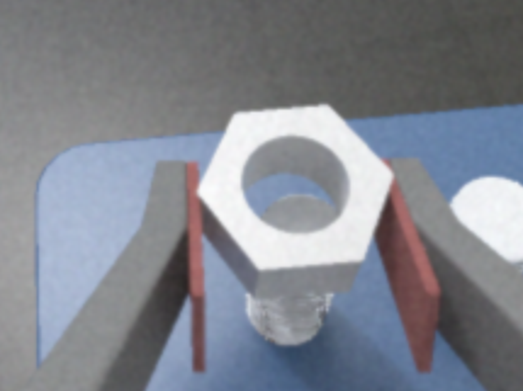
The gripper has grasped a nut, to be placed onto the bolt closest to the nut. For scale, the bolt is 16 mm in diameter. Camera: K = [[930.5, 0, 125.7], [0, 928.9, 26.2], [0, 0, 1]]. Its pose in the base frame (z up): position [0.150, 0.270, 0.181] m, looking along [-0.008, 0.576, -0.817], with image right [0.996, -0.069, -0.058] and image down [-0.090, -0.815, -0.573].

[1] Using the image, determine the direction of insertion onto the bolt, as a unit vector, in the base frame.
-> [0.00, 0.00, -1.00]
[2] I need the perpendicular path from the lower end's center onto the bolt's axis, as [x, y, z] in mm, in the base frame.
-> [3.2, -0.2, 0.0]
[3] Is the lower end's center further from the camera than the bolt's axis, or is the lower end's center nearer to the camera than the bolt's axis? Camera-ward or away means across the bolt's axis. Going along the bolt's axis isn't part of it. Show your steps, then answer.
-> Lower end at (287, 219), bolt at (303, 235)
Gap along the axis ≈ 6.8 mm
Pushed straight on, it lands at (284, 235)
Its miss has a component of 5.4 px nearer to the camera
Scale that way ≈ 5.53 px/mm
Offset = 5.4 / 5.53 = 1.0 mm
Answer: Nearer
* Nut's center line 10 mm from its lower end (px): (293, 193)
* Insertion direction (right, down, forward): [0.06, 0.57, 0.82]
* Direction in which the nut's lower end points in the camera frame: [0.06, 0.57, 0.82]
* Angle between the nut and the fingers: 59°
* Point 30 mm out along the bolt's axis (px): (324, 153)
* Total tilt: 0°
